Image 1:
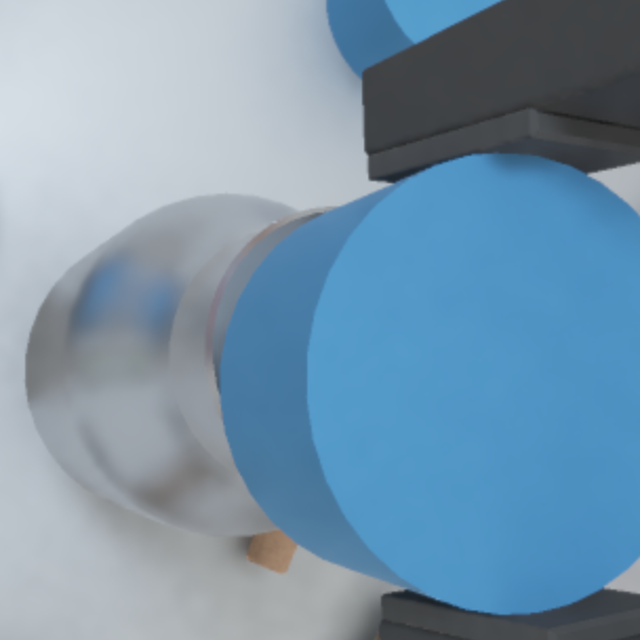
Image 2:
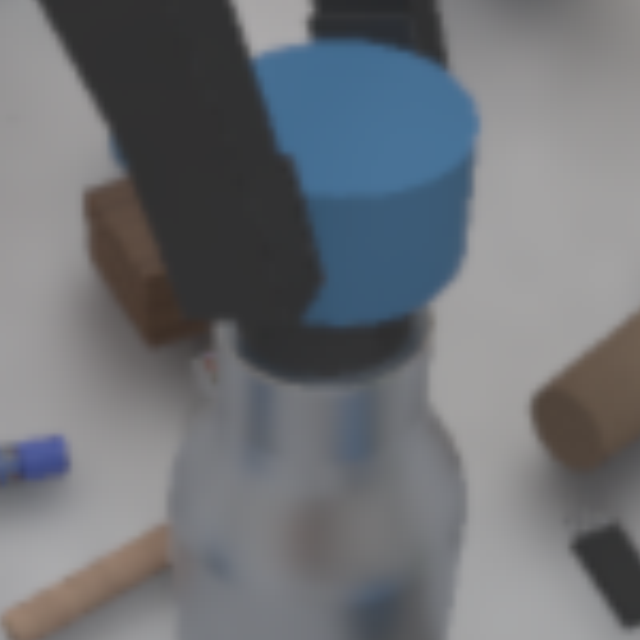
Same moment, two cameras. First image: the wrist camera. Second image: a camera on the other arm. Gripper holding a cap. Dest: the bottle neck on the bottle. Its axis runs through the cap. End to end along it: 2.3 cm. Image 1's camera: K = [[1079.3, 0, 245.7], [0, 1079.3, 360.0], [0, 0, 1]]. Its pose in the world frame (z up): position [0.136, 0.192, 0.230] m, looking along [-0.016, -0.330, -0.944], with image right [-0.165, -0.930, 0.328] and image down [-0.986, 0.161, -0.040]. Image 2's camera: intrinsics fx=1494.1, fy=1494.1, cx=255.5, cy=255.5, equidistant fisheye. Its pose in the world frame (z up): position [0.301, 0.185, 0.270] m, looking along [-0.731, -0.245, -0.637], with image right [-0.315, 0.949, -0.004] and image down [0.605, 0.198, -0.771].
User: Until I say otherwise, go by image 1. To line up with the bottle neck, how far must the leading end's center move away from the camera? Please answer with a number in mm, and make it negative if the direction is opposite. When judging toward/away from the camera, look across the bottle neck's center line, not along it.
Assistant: 0.0
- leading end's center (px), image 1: [396, 386]
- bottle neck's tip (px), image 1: [347, 351]
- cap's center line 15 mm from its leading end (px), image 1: [470, 383]
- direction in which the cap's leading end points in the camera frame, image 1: [-0.33, 0.04, 0.94]
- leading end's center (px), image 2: [336, 239]
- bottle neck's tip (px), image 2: [324, 313]
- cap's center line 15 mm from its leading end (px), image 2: [339, 159]
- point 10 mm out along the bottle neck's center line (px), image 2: [326, 264]
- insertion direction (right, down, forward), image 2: [0.00, 0.77, 0.64]
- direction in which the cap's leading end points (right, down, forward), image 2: [0.00, 0.77, 0.64]
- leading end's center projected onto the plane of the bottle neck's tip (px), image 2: [334, 296]
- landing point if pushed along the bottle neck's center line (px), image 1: [350, 388]

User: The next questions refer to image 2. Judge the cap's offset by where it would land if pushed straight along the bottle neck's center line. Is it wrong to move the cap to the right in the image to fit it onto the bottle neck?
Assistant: Yes

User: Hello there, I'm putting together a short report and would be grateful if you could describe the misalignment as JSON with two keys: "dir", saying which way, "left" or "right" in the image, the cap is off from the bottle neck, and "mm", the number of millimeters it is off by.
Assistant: {"dir": "right", "mm": 1.5}
